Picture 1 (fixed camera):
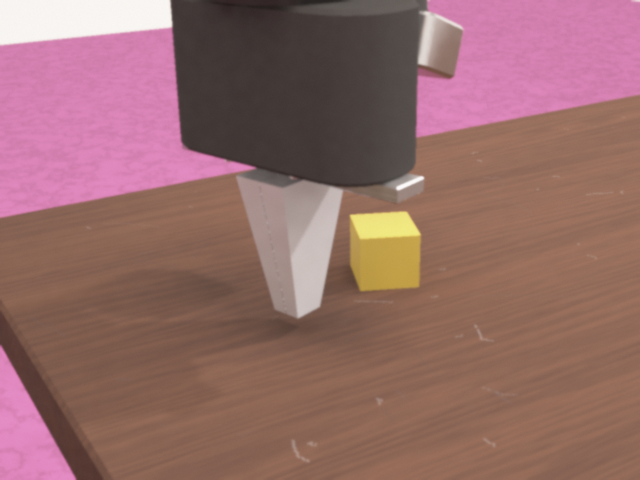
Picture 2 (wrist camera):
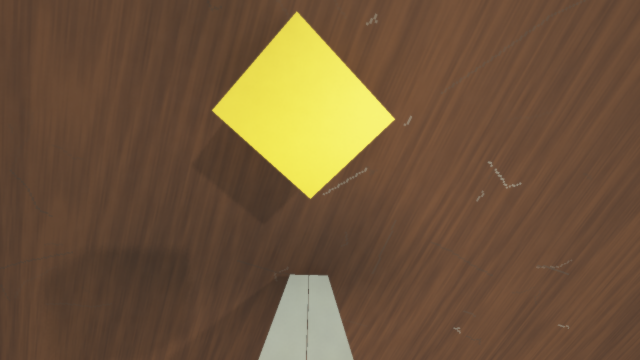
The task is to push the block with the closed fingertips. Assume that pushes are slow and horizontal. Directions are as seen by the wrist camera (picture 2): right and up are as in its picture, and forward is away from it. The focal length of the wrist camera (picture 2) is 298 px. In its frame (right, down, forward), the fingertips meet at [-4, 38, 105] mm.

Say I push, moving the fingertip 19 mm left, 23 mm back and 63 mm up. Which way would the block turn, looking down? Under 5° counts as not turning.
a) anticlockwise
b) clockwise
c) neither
b
